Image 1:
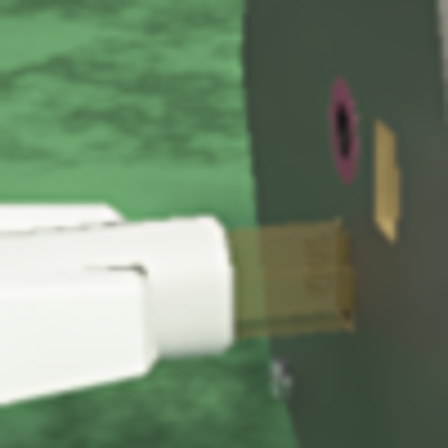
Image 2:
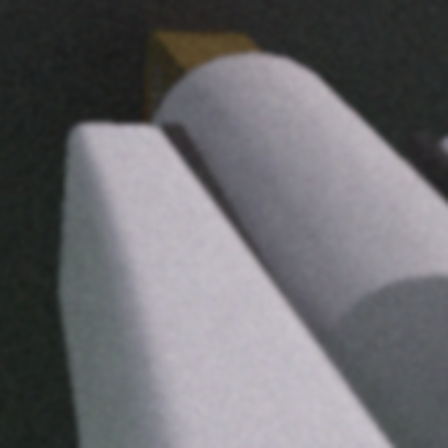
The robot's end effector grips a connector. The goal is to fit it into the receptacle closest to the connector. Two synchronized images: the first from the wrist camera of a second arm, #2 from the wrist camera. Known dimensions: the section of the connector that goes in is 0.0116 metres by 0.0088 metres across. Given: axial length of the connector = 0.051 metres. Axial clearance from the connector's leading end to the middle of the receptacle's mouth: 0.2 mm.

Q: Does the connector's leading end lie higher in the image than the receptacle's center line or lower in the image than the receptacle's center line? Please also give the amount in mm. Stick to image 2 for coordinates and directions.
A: 0.3 mm higher
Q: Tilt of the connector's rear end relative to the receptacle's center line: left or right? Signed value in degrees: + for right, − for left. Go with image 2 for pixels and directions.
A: 0
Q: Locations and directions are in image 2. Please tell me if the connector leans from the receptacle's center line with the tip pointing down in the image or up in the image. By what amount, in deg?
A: 0°
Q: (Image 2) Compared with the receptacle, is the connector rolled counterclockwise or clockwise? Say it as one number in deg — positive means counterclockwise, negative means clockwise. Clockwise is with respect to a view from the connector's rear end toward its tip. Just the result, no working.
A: 0
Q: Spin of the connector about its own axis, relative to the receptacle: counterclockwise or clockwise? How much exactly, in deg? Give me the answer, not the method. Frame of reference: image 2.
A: 0°
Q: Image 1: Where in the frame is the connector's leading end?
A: (342, 274)
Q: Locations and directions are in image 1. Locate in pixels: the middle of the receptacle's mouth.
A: (344, 276)
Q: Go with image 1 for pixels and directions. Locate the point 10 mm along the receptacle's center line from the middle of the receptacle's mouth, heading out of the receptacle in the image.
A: (263, 284)
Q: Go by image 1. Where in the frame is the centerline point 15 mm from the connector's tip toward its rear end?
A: (221, 285)
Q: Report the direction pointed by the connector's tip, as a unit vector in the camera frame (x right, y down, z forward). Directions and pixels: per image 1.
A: [0.96, -0.08, 0.27]
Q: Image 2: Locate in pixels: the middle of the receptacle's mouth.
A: (193, 113)
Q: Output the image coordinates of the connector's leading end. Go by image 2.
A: (193, 110)
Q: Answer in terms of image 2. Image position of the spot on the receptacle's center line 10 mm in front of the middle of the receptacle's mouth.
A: (225, 157)
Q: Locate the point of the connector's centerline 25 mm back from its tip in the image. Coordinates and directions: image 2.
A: (283, 230)
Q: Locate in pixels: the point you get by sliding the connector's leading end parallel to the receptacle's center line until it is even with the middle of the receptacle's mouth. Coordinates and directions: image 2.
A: (193, 109)
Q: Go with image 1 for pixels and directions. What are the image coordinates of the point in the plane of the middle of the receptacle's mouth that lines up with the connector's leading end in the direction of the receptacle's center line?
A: (344, 274)
